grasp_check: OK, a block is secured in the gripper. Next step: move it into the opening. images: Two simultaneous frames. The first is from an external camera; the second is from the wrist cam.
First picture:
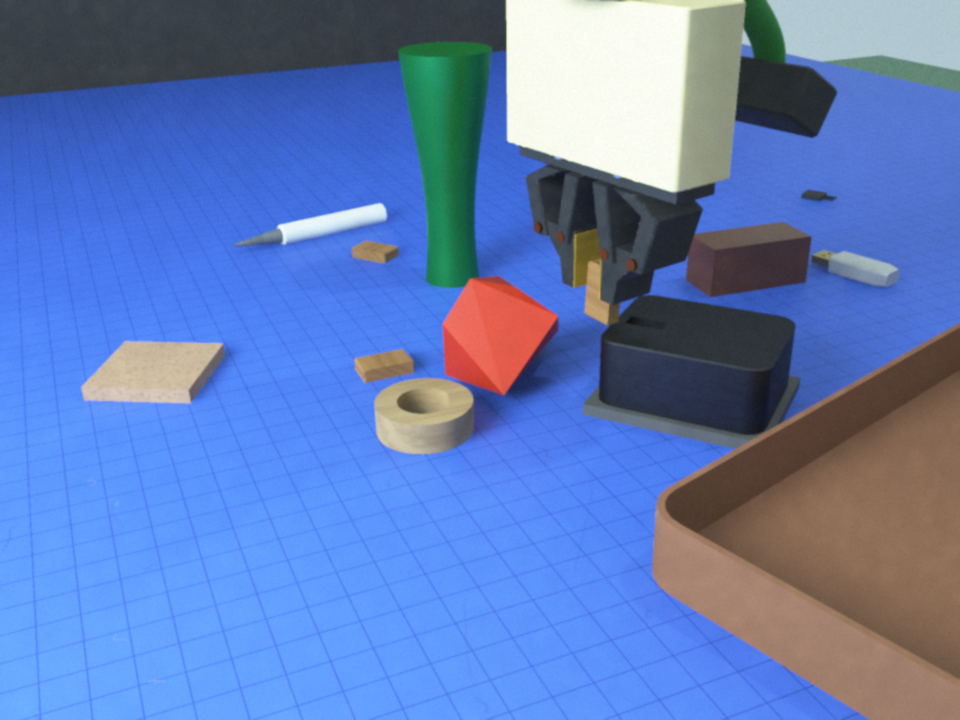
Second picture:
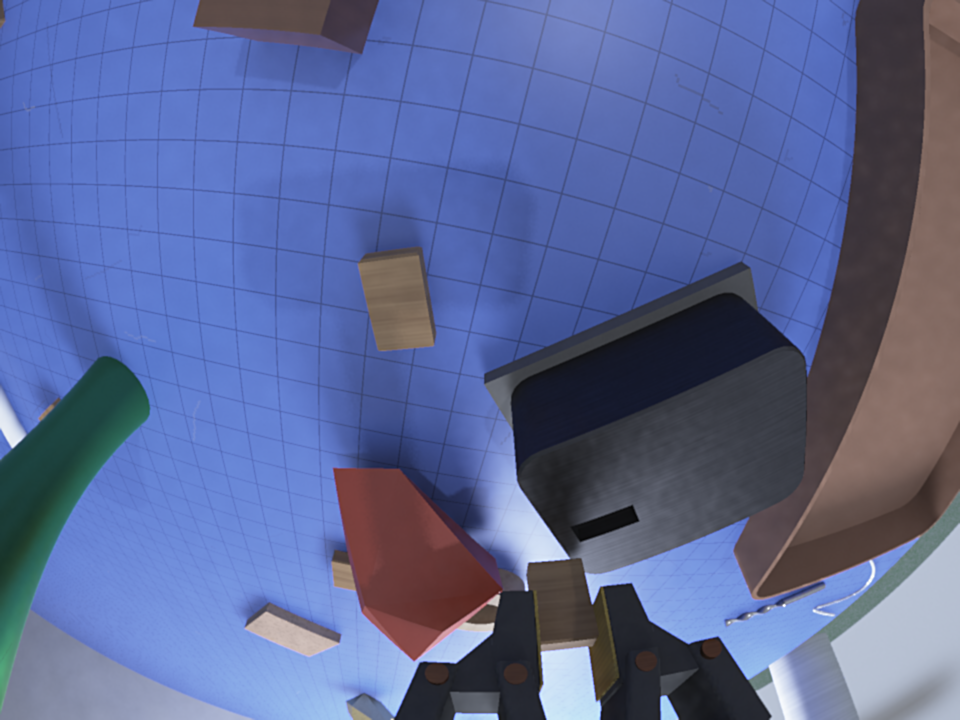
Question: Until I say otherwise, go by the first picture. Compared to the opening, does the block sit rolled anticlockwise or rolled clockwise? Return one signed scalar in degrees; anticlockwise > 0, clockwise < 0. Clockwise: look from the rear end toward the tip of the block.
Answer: -27
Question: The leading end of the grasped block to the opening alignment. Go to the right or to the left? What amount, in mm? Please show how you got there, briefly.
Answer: Tip at (601, 318), opening at (646, 322)
Gap along the axis ≈ 1.9 mm
Pushed straight in, it lands at (601, 322)
Its miss has a component of 45.5 px to the left
Scale that way ≈ 2.42 px/mm
Offset = 45.5 / 2.42 = 18.8 mm
Final answer: right, 18.8 mm
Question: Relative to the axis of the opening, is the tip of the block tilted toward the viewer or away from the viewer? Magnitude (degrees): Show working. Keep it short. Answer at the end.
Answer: Tip at (601, 318)
10 mm back along its center line: (603, 296)
If it were straight, that would be at (602, 296)
The difference has a component of 0.2 px toward the viewer
At about 0.93 px/mm, that's 0.2 / 0.93 = 0.2 mm
Its rear end leans asin(0.2 / 10) = 1° that way, so its tip points away from the viewer
Final answer: away, 1 deg
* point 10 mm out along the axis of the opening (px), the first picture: (647, 300)
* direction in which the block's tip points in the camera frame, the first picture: [-0.02, 0.89, 0.46]
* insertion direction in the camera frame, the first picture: [0.02, 0.90, 0.44]
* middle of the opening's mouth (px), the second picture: (605, 524)
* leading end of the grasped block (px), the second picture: (553, 565)
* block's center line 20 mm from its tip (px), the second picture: (565, 631)
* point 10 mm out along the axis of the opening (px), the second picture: (613, 557)
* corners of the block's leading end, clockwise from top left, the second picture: (529, 562), (578, 557), (575, 567), (528, 571)
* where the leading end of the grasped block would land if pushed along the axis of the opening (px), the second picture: (552, 559)
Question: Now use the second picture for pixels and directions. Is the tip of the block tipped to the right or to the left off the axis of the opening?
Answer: left
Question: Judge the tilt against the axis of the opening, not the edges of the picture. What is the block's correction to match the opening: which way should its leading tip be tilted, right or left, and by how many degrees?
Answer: Right, 3 degrees
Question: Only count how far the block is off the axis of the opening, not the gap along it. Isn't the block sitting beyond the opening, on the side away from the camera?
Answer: Yes
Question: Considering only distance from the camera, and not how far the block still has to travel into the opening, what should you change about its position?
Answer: Move it closer to the camera
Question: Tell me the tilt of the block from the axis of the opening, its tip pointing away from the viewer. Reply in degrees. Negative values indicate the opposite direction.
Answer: 0
